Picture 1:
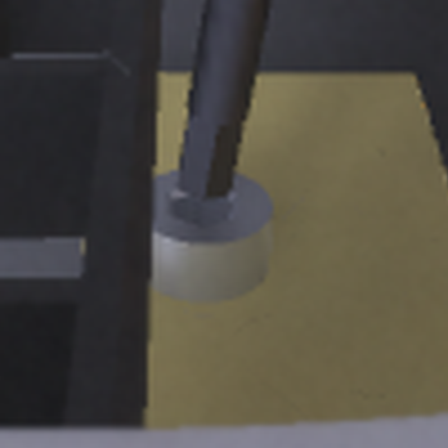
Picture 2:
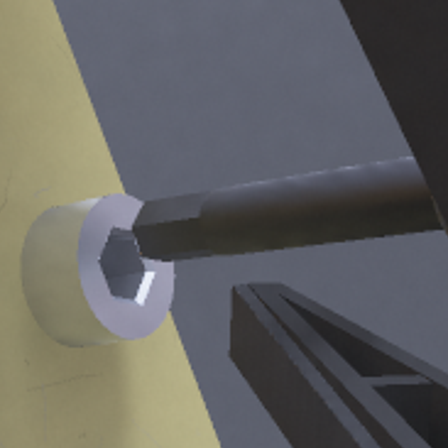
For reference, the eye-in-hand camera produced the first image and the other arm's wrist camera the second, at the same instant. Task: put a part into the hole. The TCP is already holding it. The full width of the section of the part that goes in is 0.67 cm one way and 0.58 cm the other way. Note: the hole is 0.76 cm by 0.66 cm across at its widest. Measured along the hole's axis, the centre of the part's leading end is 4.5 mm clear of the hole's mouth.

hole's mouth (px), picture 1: (203, 204)
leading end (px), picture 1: (203, 186)
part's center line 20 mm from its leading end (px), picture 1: (233, 26)
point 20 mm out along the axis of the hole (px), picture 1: (209, 49)
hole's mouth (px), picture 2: (127, 266)
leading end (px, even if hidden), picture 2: (152, 232)
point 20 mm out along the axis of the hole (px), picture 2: (286, 237)
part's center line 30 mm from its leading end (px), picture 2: (388, 198)
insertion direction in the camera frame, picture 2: [-0.67, 0.10, 0.73]
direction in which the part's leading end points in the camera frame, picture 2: [-0.58, 0.05, 0.81]
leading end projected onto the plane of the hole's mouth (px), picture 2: (118, 239)
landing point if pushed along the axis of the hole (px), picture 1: (201, 219)

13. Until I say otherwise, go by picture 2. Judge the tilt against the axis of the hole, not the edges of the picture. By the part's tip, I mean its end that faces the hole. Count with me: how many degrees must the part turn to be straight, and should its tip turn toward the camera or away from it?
7 degrees, toward the camera.

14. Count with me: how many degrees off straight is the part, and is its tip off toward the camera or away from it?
7 degrees, away from the camera.

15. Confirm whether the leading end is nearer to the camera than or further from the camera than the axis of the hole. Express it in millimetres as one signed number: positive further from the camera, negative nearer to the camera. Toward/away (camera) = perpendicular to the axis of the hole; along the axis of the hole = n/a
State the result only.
-0.5

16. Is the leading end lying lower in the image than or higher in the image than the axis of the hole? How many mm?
higher, 3.0 mm

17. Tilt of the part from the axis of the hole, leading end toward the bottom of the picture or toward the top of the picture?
up

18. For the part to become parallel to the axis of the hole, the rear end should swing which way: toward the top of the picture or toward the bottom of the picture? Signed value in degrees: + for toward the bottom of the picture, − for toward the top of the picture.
-2

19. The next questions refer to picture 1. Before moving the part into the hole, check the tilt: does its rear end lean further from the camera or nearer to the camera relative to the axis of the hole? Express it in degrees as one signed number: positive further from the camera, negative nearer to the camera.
1

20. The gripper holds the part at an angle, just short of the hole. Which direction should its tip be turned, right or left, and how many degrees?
Right, 7 degrees

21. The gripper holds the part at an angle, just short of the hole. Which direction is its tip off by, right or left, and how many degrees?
Left, 7 degrees
